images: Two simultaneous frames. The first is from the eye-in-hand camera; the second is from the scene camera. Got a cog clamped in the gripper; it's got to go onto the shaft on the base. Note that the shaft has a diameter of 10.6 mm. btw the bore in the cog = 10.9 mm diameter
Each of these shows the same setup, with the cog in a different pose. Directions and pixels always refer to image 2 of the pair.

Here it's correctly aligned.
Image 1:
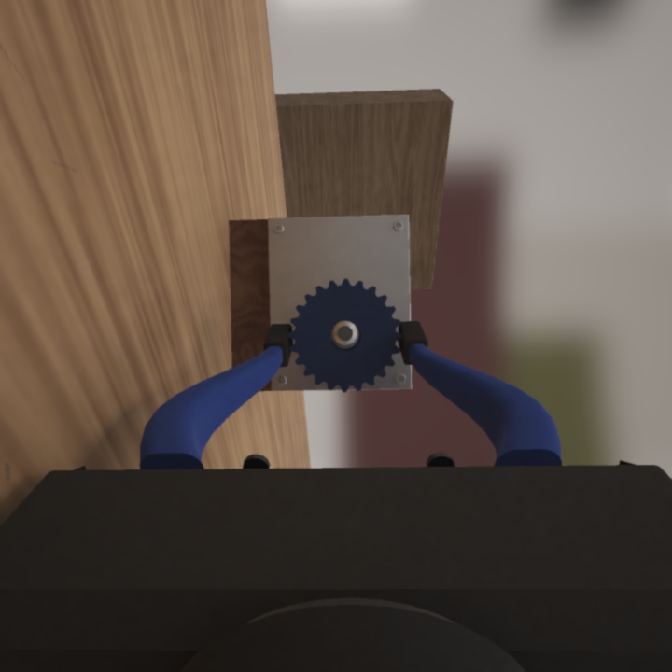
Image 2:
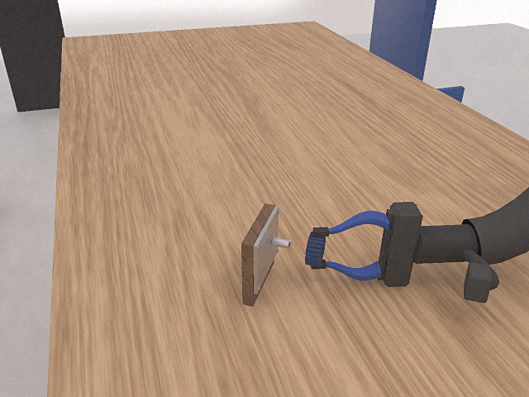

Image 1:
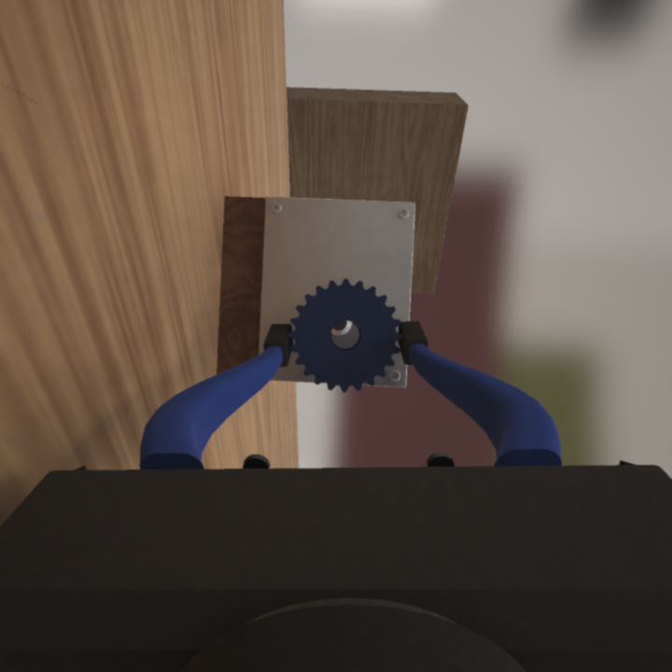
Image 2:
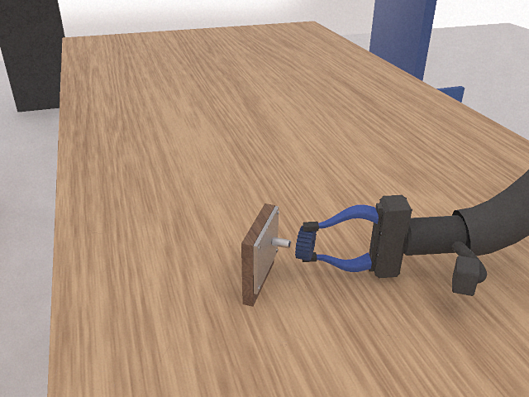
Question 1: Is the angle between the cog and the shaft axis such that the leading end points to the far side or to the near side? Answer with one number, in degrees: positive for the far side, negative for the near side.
0
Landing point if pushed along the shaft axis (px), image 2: (291, 240)

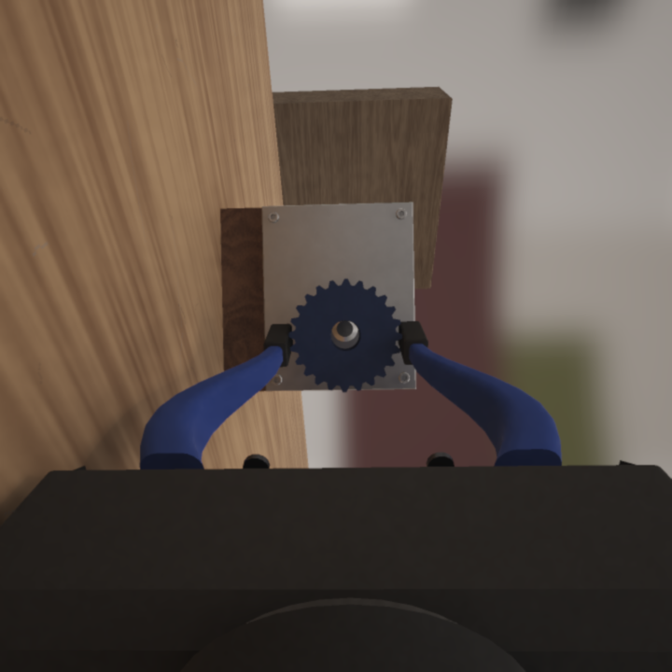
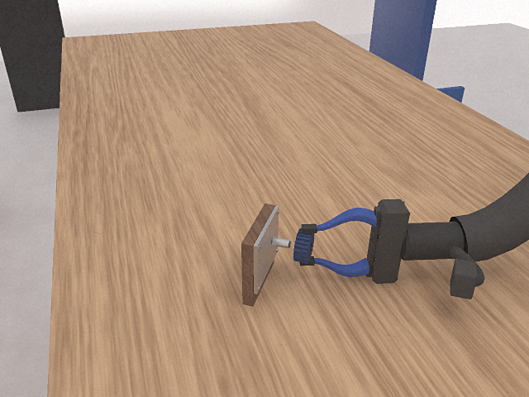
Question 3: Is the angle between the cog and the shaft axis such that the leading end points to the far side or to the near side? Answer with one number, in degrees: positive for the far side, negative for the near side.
0
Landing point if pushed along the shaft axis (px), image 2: (291, 243)

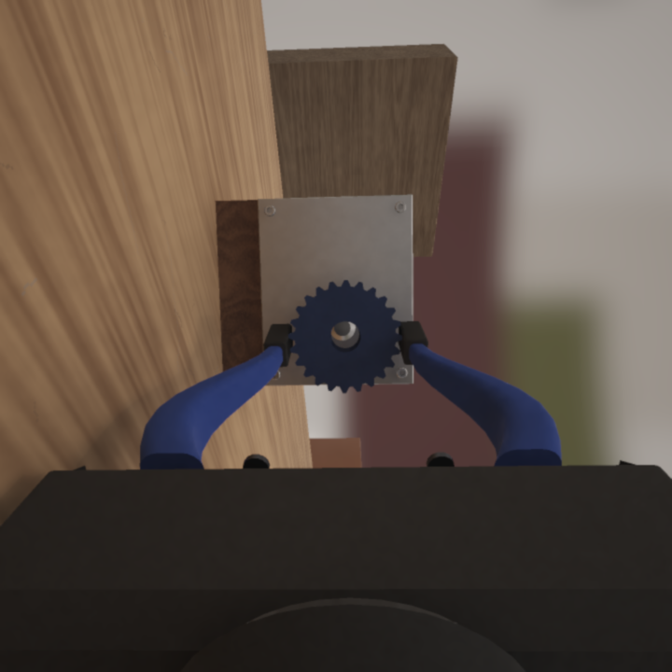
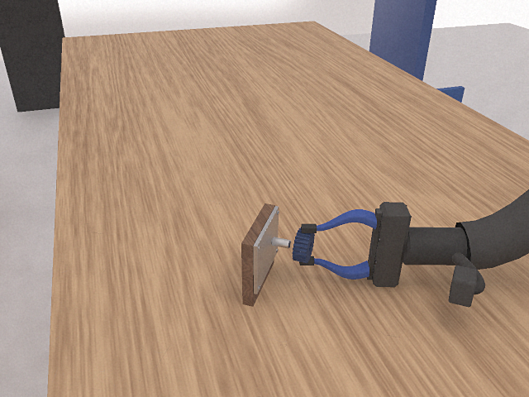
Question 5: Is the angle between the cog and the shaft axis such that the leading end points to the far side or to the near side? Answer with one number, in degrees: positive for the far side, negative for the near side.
2
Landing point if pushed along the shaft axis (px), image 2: (291, 242)

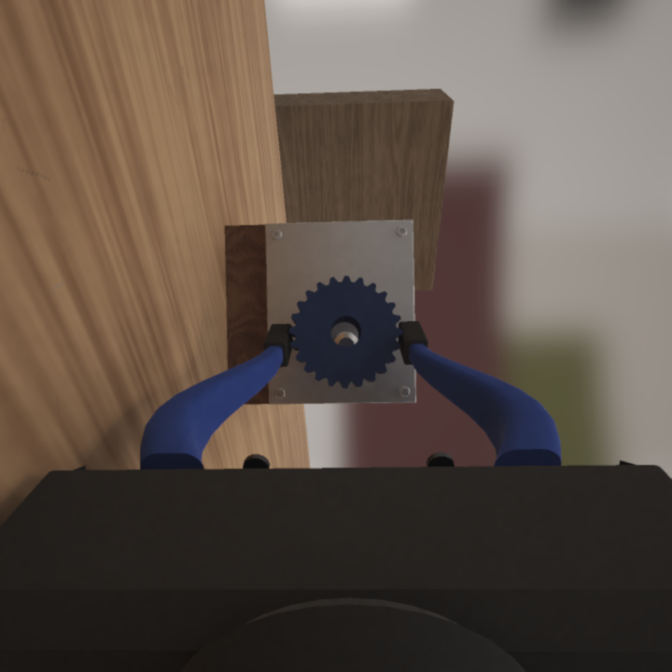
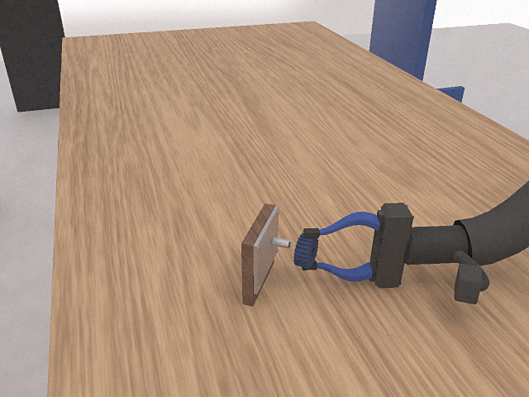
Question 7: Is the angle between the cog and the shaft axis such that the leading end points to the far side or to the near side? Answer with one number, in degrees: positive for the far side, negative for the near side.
7
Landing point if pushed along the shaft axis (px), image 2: (289, 247)

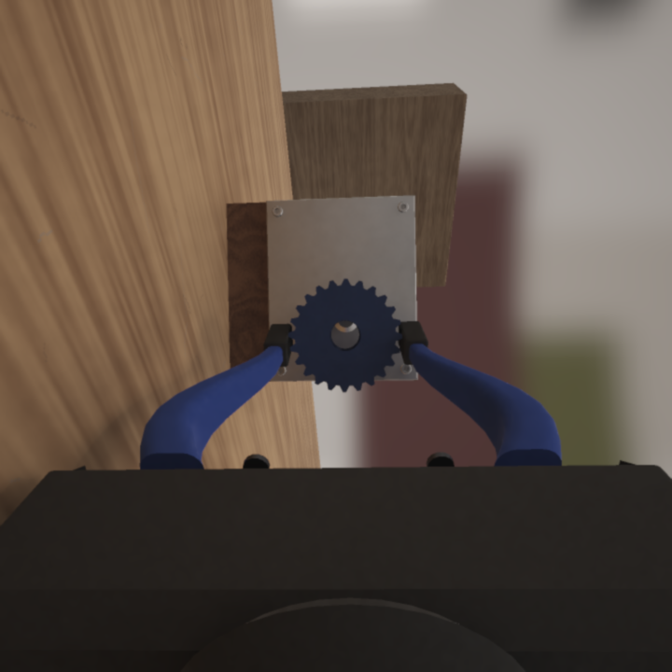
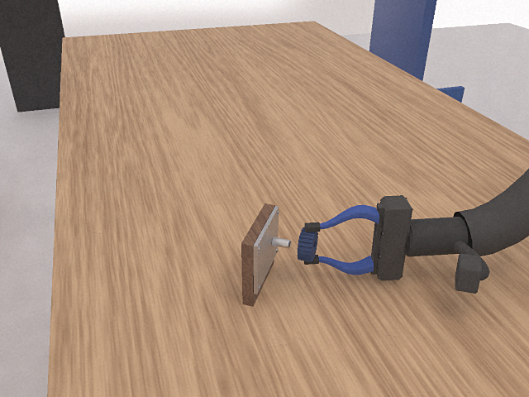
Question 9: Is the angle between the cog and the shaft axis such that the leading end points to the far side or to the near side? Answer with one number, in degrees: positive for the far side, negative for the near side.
1
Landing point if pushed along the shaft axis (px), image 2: (292, 241)
